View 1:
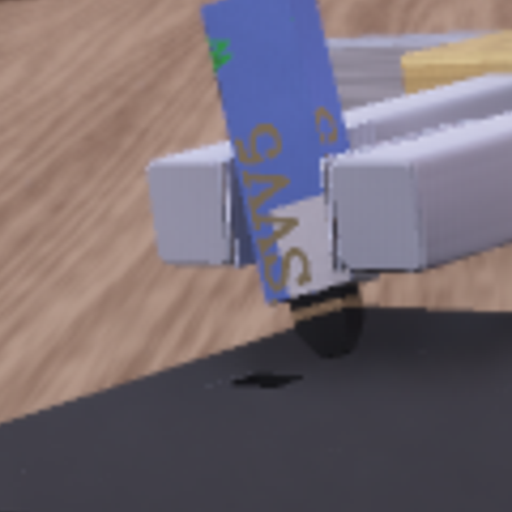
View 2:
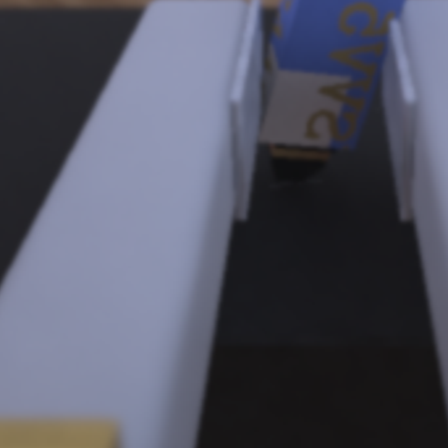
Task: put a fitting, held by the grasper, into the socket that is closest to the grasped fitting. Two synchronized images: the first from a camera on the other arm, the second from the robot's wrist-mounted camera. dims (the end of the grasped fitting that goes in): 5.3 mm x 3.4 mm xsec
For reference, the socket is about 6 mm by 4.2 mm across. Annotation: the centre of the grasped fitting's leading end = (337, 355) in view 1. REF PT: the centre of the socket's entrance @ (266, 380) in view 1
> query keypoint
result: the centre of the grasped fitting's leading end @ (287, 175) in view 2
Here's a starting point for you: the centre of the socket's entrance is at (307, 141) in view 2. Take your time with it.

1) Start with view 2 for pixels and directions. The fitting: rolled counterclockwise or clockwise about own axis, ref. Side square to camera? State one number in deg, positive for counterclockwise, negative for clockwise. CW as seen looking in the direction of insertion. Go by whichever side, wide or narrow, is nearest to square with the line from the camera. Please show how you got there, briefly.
Across its bottom, its midline runs from (275, 174) to (299, 176)
Square to the camera, that would run from (275, 171) to (299, 179)
So it's rolled about 21° counterclockwise
Final answer: +21
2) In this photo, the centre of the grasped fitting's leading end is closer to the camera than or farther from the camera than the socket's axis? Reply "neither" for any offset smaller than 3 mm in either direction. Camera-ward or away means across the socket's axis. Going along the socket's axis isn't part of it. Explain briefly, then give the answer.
View 2: bottom at (287, 175), socket at (307, 141)
View 1: bottom at (337, 355), socket at (266, 380)
Let g be the gap along the axis, d the offset away from view 2's camera, and s the offset to the right in view 2
s ≈ -2.0 mm
In view 2 it looks -3.2 mm out along the axis: 0.87 g + 0.5 d + 0.01 s = -3.2
In view 1 it looks 1.4 mm out along the axis: 0.98 g - 0.15 d + 0.14 s = 1.4
Solving: g = 0.6 mm, d = -7.4 mm
Final answer: closer
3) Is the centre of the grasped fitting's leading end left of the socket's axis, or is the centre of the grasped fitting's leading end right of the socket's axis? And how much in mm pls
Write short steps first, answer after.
Bottom at (287, 175), socket at (307, 141)
Gap along the axis ≈ 0.6 mm
Pushed straight in, it lands at (287, 180)
Its miss has a component of 19.9 px left
Scale that way ≈ 10.0 px/mm
Offset = 19.9 / 10.0 = 2.0 mm
Final answer: 2.0 mm left
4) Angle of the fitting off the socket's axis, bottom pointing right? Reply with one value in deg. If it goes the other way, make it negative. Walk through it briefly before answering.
Bottom at (287, 175)
10 mm back along its center line: (313, 92)
If it were straight, that would be at (285, 81)
The difference has a component of 27.5 px right
At about 10.94 px/mm, that's 27.5 / 10.94 = 2.5 mm
Its tail end leans asin(2.5 / 10) = 14° that way, so its bottom points left
Final answer: -14
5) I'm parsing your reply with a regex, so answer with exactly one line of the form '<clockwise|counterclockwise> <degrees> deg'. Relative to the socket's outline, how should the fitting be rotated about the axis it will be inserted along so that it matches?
clockwise 12 deg
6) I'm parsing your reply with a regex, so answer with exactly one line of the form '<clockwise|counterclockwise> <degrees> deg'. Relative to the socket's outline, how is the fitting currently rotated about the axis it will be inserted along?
counterclockwise 12 deg
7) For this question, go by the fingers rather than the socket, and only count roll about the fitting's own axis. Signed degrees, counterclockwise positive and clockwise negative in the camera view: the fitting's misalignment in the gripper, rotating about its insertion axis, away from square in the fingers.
11°
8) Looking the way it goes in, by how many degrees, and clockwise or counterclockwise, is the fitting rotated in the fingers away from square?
It's rotated 11° counterclockwise away from square.
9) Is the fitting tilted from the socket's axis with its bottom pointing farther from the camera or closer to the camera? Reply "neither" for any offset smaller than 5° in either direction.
farther
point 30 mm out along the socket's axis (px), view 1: (221, 35)
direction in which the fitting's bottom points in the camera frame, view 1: [0.21, 0.97, -0.14]
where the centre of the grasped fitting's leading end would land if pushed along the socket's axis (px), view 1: (338, 361)
